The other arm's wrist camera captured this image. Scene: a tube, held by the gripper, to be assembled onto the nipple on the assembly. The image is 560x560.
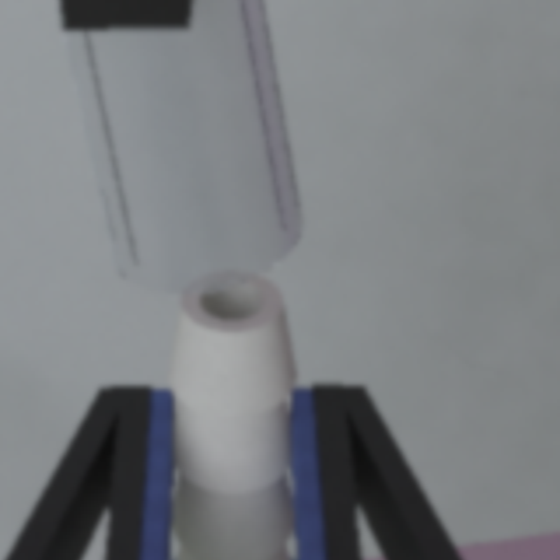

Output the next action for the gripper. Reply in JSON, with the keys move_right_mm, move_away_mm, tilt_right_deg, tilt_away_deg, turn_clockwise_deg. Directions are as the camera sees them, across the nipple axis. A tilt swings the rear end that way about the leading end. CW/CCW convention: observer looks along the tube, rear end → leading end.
{"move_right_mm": 1.6, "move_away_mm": 7.9, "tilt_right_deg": 9, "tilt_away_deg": -1, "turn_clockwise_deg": 0}

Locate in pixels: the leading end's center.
[208, 238]

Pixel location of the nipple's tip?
[232, 300]

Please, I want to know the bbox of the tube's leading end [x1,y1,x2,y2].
[113, 186, 303, 297]

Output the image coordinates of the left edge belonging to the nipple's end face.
[180, 300]

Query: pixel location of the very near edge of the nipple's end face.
[232, 332]

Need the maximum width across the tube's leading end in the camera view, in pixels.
194

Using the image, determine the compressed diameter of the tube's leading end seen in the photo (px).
105

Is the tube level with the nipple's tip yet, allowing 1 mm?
No

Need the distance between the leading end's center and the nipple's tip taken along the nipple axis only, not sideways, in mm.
10.2

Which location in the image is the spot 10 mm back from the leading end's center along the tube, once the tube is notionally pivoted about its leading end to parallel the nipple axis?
[206, 95]

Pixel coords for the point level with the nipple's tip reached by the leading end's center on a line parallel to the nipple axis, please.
[209, 373]
